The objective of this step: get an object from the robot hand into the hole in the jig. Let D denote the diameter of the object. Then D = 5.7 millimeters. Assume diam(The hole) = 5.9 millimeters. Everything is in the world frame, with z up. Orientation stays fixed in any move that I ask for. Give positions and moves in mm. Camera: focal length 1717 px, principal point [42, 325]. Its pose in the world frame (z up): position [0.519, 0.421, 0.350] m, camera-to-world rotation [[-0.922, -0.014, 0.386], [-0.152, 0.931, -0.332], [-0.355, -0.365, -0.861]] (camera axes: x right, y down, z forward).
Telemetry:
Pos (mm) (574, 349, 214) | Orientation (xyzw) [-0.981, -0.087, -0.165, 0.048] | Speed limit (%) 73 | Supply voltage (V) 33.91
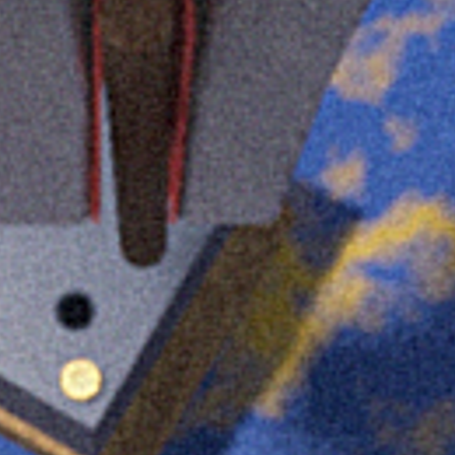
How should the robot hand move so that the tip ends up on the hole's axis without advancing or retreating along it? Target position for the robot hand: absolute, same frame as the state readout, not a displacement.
(583, 345, 218)

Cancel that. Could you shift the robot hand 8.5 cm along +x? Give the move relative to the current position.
(85, 0, 0)

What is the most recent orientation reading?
[-0.981, -0.087, -0.165, 0.048]
